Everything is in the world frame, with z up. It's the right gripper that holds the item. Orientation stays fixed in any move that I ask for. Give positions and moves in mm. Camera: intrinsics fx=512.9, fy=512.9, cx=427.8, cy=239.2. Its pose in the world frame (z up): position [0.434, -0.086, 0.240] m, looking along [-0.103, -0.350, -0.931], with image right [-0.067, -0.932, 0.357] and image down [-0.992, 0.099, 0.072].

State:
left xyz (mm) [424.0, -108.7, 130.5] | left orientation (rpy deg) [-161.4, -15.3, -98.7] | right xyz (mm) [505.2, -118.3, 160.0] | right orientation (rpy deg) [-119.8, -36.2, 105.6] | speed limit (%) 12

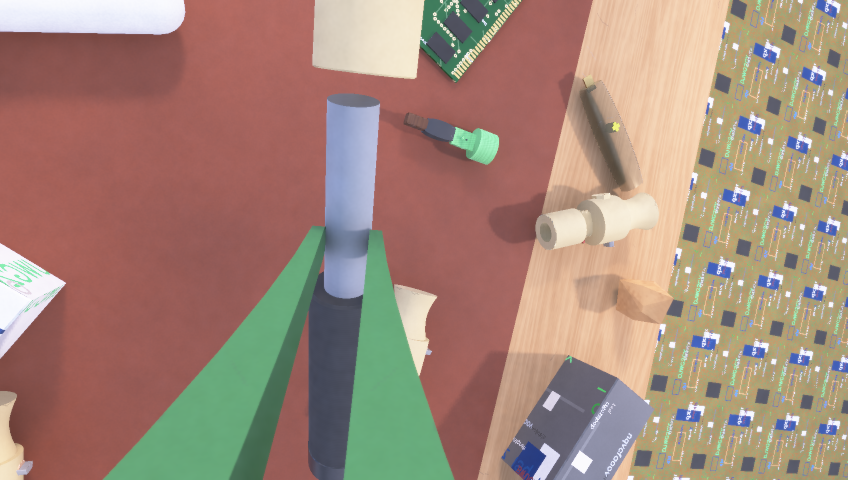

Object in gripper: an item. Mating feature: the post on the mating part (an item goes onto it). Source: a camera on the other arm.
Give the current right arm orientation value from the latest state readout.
[-119.8, -36.2, 105.6]

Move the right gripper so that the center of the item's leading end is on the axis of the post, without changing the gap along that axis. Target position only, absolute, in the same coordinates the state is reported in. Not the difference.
[506.1, -116.9, 158.2]
